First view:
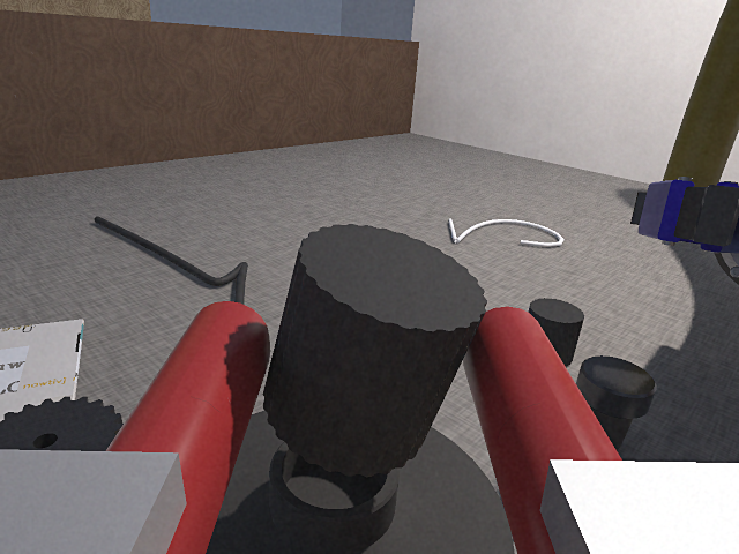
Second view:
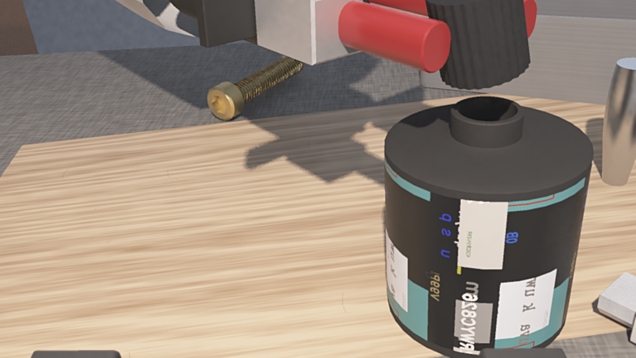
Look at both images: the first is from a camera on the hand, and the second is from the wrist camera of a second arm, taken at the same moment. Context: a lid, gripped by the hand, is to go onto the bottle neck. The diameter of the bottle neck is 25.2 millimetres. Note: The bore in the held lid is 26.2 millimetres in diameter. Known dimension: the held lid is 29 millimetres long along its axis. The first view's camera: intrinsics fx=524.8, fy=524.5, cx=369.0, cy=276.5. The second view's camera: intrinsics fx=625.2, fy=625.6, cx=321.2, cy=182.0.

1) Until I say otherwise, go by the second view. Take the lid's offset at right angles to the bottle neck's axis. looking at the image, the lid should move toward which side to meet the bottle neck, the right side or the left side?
the right side
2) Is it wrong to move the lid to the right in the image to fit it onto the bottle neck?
No
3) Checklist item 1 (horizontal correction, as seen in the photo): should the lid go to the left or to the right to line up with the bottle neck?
Right
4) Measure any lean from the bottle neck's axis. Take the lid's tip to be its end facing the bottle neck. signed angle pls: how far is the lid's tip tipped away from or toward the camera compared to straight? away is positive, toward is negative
+7°
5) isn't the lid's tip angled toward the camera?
no
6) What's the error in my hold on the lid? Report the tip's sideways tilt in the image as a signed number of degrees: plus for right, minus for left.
11°
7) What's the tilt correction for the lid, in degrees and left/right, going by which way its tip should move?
11° left
